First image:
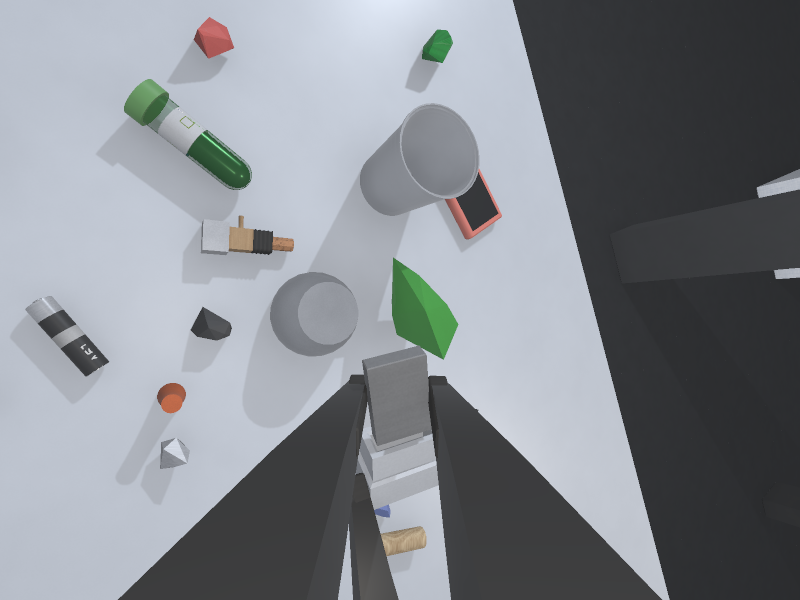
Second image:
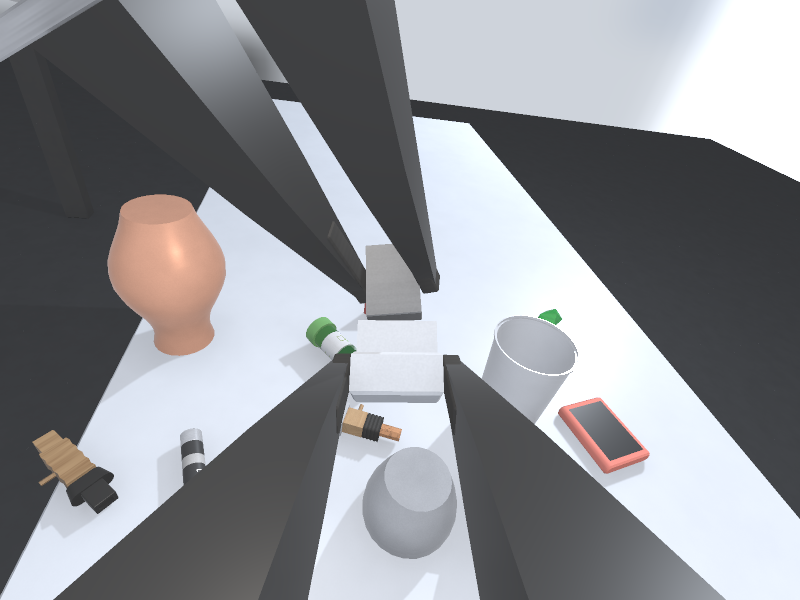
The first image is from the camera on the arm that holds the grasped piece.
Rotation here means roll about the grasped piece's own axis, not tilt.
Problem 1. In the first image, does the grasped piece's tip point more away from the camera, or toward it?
Away
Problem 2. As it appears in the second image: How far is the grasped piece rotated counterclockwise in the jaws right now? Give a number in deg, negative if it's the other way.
-20
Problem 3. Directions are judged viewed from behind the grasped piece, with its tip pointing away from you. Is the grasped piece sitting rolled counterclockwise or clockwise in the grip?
Counterclockwise
